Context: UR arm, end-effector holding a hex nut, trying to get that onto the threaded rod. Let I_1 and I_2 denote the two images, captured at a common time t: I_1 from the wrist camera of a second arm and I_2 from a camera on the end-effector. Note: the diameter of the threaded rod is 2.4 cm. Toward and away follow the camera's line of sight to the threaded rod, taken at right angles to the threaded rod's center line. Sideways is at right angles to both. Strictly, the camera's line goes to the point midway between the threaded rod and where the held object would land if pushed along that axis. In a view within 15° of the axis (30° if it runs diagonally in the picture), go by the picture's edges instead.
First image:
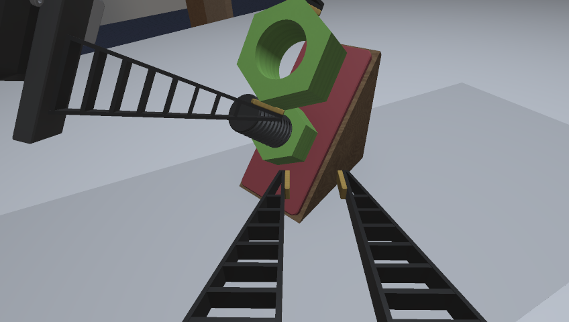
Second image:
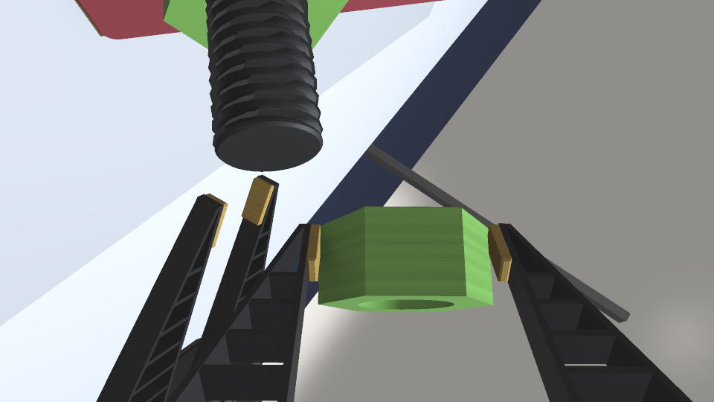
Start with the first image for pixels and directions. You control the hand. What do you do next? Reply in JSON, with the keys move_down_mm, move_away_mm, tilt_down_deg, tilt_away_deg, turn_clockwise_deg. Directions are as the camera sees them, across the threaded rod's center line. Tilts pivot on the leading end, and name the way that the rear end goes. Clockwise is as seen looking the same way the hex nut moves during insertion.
{"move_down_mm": 36.4, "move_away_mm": 23.4, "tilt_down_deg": -7, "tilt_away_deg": 5, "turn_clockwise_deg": 0}
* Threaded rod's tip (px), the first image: [243, 112]
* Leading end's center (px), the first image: [301, 66]
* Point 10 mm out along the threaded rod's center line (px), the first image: [232, 106]
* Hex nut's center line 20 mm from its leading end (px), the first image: [280, 50]
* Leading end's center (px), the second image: [403, 226]
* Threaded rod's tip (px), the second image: [269, 150]
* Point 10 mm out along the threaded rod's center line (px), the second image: [273, 194]
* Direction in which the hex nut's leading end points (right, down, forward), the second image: [0.00, -0.96, 0.28]
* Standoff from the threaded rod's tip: 11 mm
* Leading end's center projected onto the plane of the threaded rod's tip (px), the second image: [397, 187]
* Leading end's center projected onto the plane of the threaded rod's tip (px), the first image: [310, 77]
